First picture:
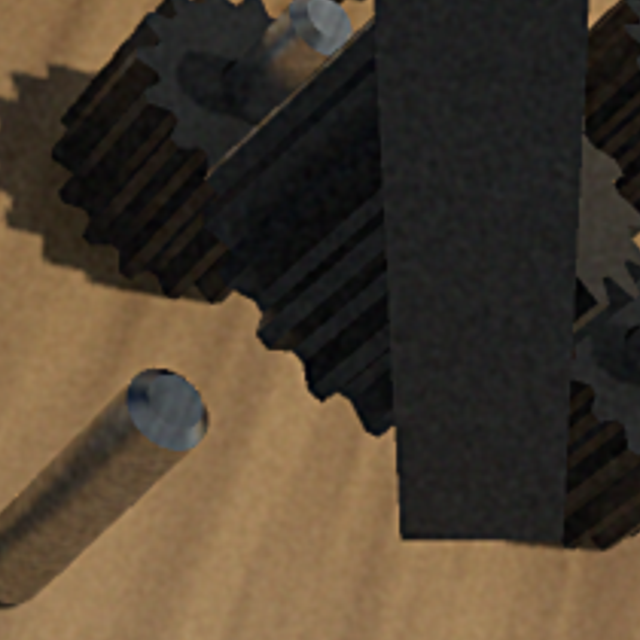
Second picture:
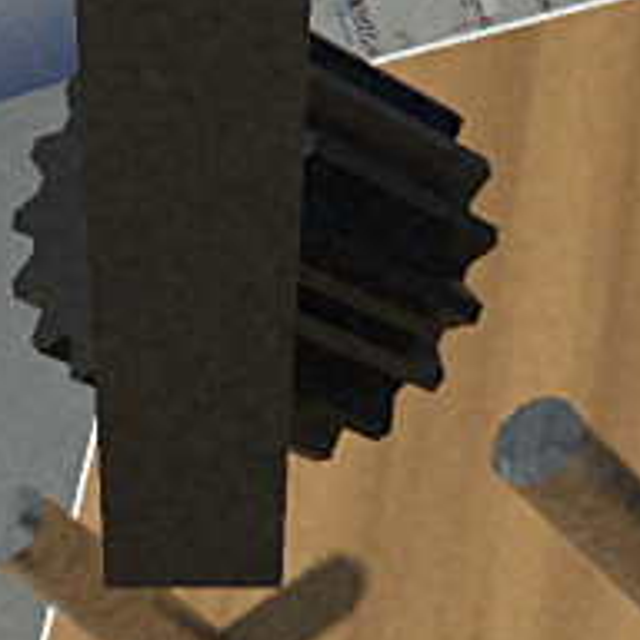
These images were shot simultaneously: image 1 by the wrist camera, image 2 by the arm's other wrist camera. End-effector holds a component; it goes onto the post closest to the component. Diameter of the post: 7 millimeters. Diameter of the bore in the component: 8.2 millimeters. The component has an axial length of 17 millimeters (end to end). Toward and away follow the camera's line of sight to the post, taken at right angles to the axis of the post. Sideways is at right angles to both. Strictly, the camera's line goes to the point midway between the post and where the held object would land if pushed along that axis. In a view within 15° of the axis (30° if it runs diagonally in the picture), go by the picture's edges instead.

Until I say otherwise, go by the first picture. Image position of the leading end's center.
(345,292)

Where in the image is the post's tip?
(175,401)

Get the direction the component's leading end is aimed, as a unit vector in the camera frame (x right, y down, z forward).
[-0.69, 0.59, 0.42]

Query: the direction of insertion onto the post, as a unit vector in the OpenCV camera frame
[-0.57, 0.53, 0.62]

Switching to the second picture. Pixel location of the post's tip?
(527,432)

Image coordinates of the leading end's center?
(339,270)

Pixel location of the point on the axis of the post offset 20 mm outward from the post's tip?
(373,281)

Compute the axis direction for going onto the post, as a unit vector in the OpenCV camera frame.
[0.57, 0.54, 0.62]

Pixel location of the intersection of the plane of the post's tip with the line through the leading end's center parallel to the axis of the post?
(496,423)

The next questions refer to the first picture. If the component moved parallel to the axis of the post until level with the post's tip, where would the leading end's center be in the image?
(199,429)

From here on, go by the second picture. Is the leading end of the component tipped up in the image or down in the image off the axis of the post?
Up

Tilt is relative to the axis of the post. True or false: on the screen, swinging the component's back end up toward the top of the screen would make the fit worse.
False

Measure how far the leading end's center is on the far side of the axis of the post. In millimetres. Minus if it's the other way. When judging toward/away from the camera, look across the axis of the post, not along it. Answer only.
3

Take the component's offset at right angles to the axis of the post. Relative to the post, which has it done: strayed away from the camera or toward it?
away

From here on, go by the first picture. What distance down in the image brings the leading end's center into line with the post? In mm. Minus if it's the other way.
-3

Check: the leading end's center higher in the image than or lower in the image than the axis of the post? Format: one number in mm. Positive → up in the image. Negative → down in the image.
-3
